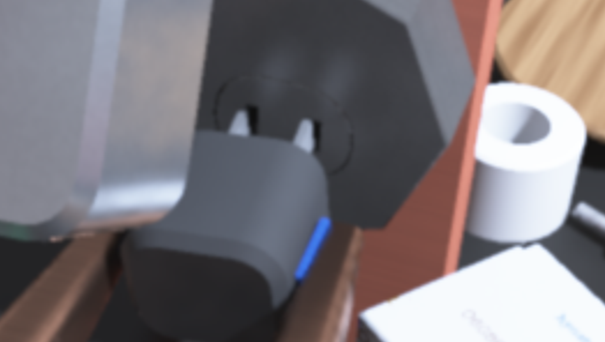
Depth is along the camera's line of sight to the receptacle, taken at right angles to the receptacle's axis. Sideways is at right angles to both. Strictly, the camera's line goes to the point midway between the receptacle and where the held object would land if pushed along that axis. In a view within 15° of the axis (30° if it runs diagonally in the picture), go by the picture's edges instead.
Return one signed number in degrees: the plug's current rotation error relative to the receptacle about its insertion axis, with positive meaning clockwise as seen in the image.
-6
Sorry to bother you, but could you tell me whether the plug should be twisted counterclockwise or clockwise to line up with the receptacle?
Clockwise
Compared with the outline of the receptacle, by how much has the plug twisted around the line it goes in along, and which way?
Anticlockwise, 6°.
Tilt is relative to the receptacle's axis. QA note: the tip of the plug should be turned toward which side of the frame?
Right
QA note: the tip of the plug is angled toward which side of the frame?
Left
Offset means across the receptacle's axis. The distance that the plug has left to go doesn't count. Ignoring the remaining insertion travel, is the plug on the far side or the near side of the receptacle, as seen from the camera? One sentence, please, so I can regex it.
It is on the near side.
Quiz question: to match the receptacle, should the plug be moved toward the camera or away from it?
Away from it
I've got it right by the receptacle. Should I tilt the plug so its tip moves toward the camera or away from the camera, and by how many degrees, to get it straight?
Tip away from the camera, 3°
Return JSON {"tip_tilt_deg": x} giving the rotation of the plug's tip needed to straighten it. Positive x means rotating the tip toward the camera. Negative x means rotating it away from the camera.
{"tip_tilt_deg": -3}
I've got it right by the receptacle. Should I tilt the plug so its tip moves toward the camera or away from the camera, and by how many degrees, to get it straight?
Tip away from the camera, 3°
